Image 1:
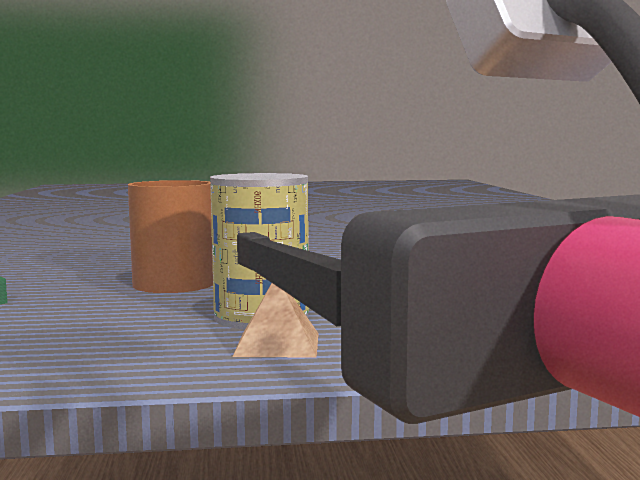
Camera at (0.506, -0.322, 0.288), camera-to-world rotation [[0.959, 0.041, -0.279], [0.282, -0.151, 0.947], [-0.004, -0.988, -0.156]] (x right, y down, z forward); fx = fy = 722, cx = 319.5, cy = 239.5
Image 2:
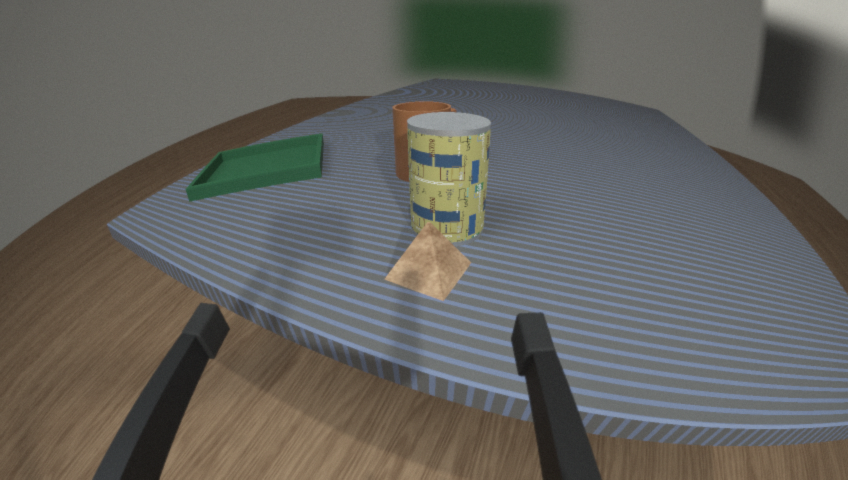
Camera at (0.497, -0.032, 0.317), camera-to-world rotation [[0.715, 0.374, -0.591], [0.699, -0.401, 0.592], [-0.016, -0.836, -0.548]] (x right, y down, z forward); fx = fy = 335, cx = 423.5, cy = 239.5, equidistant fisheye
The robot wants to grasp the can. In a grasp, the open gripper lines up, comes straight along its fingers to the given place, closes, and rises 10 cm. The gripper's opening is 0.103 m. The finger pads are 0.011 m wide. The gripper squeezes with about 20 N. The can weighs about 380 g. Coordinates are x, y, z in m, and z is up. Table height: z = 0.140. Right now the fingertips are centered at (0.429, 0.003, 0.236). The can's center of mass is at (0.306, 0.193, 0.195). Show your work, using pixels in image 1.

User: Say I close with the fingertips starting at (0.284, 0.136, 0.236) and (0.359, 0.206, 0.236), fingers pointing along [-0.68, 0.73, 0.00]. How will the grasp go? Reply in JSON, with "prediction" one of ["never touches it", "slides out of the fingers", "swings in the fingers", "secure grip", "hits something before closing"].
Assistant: Open fingertips: (200, 202) and (331, 195)
Their height above the table: 0.096 m
Way in: clear.
The fingers overlap it by 0.010 m from their tips.
They meet a corner or a slope.
That's too steep for friction to hold.
Answer: {"prediction": "slides out of the fingers"}
